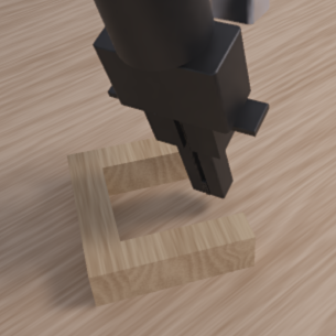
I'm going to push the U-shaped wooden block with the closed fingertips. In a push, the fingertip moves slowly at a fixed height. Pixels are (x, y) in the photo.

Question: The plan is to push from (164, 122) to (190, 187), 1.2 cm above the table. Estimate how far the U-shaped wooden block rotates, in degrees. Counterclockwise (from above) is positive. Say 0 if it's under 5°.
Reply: -27
